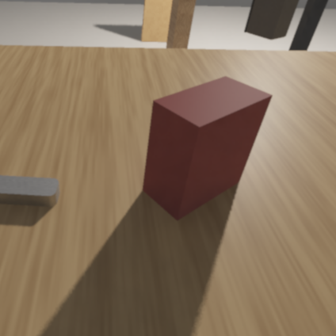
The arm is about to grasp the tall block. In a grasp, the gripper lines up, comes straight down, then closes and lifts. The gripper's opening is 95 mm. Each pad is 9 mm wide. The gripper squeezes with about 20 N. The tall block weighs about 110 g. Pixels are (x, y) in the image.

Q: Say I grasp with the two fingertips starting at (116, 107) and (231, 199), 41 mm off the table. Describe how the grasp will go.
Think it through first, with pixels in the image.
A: Way in: clear.
The fingers overlap it by 22 mm from their tips.
Width at the pads: 31 mm
Once gripped, the pads press on it head-on.
Weight: about 110 g
Center of mass: (201, 146), 29 mm horizontally from the middle of where it's gripped
The pads can hold that.
Answer: It's held firmly, and lifts cleanly.
